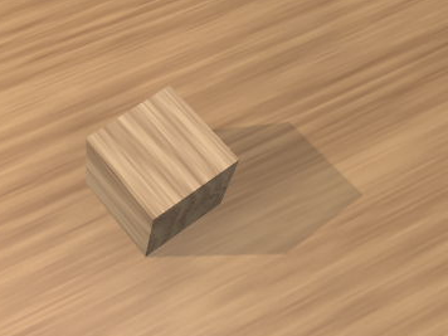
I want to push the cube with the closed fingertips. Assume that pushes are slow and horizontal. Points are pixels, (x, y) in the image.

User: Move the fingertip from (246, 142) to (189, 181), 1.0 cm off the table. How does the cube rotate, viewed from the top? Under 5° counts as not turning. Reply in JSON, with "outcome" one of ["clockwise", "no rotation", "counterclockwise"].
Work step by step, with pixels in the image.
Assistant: In the image, it goes mostly left.
The center of mass is at (157, 172). Projected to the push's height, it's at (155, 181).
The push's line passes below the center of mass.
Pushing left, below the center of mass, turns it clockwise.
Answer: {"outcome": "clockwise"}
